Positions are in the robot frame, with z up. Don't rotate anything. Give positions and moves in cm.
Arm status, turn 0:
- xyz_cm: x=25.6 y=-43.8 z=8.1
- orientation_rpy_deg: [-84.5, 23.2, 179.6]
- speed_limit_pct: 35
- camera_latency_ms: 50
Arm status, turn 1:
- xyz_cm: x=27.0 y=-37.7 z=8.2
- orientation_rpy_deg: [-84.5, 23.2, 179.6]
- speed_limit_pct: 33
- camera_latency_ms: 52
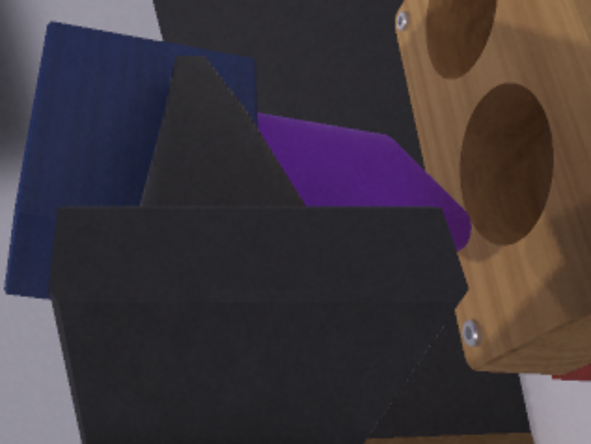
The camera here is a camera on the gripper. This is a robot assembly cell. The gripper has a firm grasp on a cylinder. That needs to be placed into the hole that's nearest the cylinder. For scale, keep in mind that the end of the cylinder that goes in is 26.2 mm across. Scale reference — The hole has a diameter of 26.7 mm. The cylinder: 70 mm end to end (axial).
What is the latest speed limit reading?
33%
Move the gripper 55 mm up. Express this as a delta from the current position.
x=0.0 y=0.0 z=5.5
